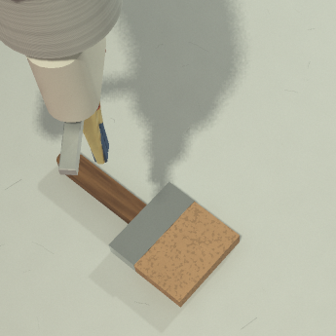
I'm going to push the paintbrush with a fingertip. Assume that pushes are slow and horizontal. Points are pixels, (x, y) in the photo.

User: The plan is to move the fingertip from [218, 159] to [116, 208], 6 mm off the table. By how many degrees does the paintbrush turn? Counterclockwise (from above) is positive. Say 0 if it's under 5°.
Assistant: 37
